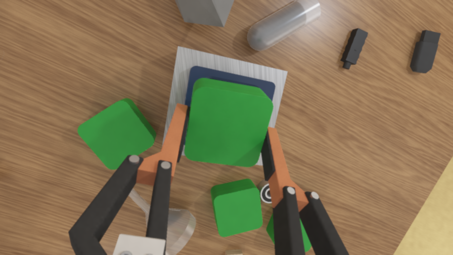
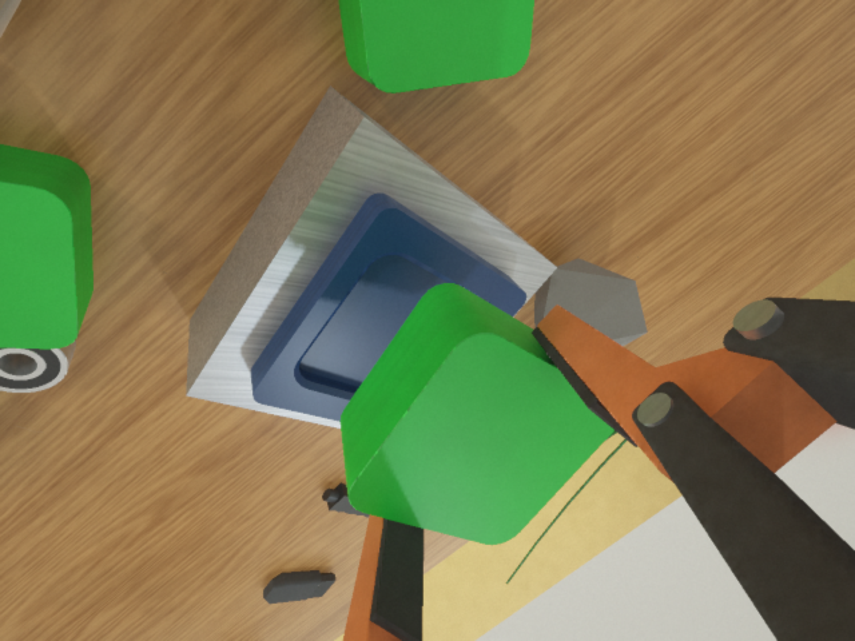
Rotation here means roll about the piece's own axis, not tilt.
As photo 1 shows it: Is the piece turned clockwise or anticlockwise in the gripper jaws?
anticlockwise
